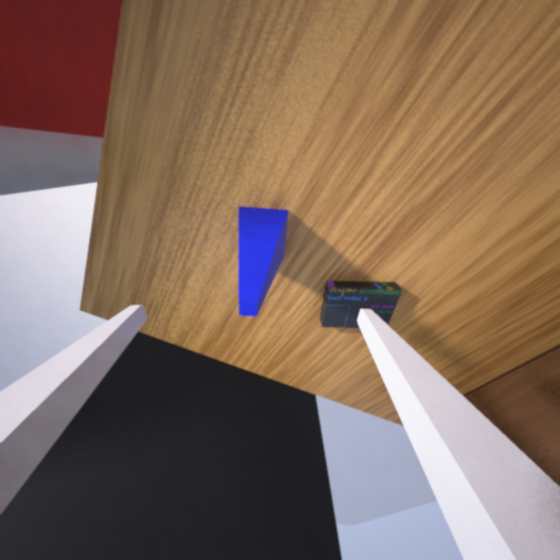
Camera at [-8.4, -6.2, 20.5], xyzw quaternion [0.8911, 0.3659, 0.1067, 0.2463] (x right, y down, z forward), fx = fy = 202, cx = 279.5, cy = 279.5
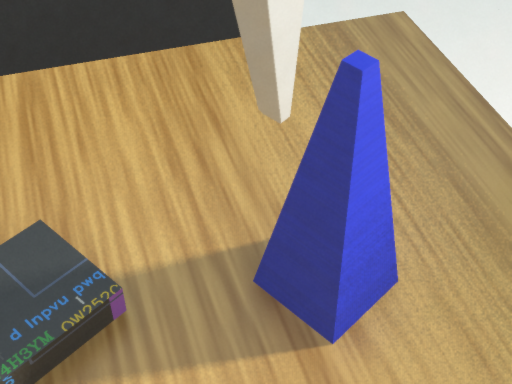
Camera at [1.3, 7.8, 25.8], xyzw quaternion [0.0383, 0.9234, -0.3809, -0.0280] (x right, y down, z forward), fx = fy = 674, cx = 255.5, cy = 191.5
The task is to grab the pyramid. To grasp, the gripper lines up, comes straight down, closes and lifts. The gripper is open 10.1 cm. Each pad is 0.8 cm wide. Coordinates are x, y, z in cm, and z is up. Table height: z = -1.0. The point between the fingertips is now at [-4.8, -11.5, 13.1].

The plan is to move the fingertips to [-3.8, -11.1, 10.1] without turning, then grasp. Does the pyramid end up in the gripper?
Yes

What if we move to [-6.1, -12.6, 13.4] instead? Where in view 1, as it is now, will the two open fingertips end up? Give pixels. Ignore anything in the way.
[102, 313] and [325, 316]

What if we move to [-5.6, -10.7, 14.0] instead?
[122, 303] and [370, 307]

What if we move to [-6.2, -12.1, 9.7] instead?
[148, 267] and [317, 270]

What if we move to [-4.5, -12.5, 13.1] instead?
[141, 326] and [344, 329]
